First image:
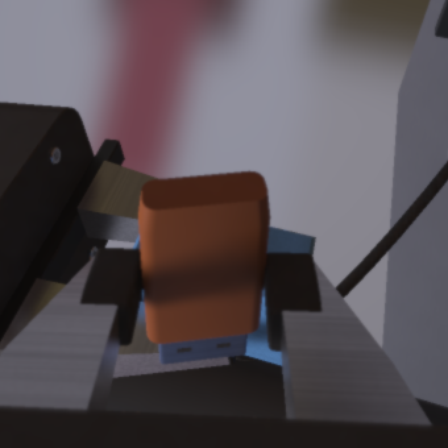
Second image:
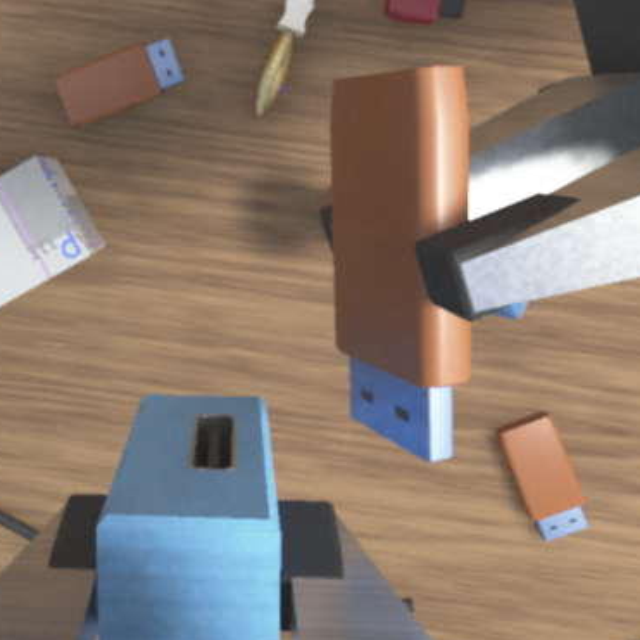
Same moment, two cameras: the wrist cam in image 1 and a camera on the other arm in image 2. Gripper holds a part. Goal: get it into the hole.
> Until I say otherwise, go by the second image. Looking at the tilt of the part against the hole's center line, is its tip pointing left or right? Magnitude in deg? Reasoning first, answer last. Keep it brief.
Tip at [398, 436]
30 mm back along its center line: [394, 209]
If it were straight, that would be at [404, 209]
The difference has a component of 10.1 px left
At about 8.09 px/mm, that's 10.1 / 8.09 = 1.2 mm
Its tail end leans asin(1.2 / 30) = 2° that way, so its tip points right
Answer: 2° right
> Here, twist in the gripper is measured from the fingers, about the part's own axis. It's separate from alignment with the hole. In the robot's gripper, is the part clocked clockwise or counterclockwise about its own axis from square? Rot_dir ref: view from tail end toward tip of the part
Counterclockwise
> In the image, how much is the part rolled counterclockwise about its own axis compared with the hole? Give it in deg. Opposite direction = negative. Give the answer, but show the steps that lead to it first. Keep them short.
Across its tip, its midline runs from [384, 438] to [412, 433]
Matched to the hole, that would run from [382, 436] to [414, 435]
So it's rolled about 24° counterclockwise
Answer: 24
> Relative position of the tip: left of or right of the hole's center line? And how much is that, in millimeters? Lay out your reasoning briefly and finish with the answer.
Tip at [398, 436], hole at [214, 440]
Gap along the axis ≈ 0.9 mm
Pushed straight in, it lands at [398, 442]
Its miss has a component of 184.5 px right
Scale that way ≈ 7.63 px/mm
Offset = 184.5 / 7.63 = 24.2 mm
Answer: 24.2 mm right
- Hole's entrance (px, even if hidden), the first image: [228, 255]
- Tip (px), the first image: [202, 350]
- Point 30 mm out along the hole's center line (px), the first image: [231, 167]
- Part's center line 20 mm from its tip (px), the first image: [203, 291]
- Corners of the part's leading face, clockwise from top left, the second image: [348, 417], [373, 412], [456, 457], [427, 463]
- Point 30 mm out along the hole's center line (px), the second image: [213, 216]
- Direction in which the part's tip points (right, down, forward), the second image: [0.05, 0.99, 0.12]
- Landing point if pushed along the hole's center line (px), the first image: [202, 352]
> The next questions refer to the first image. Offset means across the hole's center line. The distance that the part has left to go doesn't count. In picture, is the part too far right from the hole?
No
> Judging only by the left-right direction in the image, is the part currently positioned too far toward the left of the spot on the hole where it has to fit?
Yes
